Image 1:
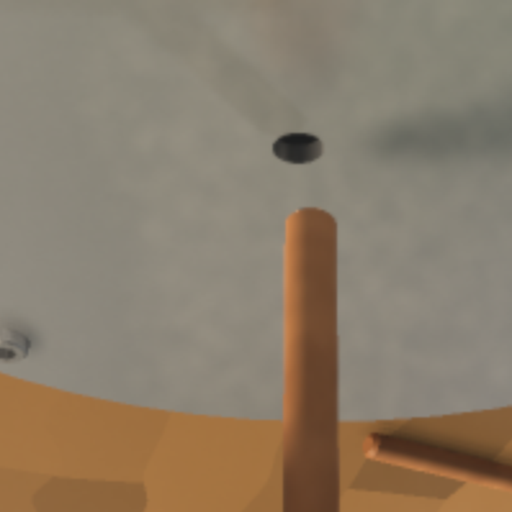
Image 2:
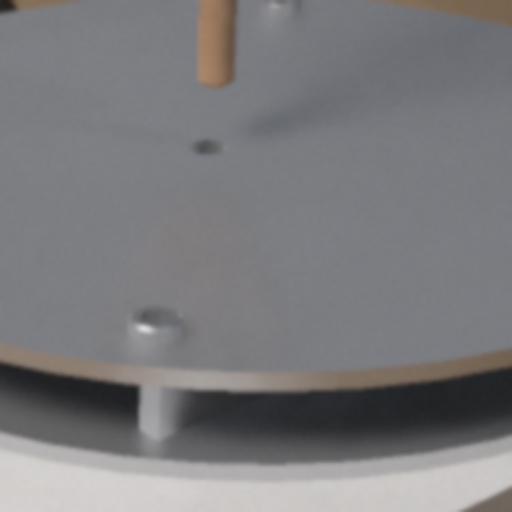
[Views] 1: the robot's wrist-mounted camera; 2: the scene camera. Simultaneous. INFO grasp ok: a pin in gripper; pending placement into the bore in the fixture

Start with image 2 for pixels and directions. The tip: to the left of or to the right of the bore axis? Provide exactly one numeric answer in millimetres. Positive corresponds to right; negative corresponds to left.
0.6
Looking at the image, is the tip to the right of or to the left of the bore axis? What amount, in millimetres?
Right, 0.6 mm
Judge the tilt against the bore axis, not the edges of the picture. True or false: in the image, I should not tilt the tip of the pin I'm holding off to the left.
False
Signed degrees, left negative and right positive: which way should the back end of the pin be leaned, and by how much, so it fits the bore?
+2°
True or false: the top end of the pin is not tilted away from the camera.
False
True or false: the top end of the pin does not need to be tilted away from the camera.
True
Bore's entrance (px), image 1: [298, 148]
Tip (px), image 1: [310, 217]
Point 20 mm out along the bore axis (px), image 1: [297, 345]
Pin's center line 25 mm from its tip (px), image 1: [311, 472]
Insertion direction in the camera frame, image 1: [0.00, -0.92, 0.38]
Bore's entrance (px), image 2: [207, 147]
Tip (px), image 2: [216, 85]
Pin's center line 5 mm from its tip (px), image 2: [217, 43]
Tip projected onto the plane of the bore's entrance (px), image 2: [212, 144]
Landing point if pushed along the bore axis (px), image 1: [310, 145]
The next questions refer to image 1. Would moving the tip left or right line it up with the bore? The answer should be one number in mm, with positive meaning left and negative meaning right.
1.1
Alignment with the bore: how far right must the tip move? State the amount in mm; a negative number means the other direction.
-1.1
